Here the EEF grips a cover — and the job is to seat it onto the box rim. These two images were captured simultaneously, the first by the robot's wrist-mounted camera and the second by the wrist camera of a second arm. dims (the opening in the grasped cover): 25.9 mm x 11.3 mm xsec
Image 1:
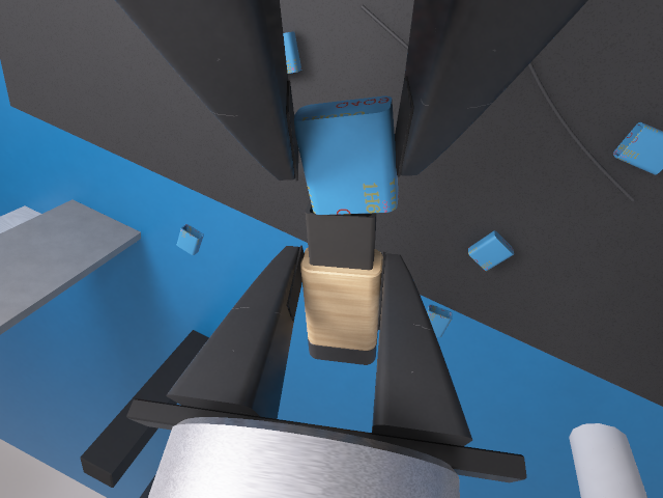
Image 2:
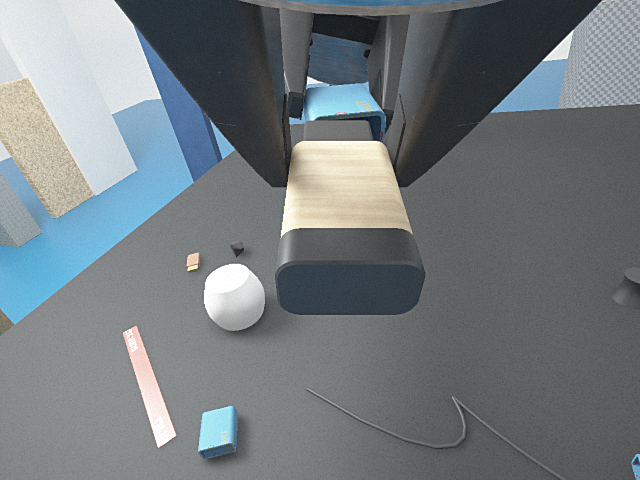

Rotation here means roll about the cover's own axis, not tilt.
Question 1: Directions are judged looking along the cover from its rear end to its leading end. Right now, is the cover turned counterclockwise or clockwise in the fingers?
Clockwise
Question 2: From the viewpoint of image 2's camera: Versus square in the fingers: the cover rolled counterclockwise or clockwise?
Counterclockwise
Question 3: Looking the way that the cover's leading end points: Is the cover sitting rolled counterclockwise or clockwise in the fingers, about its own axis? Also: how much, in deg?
13° clockwise
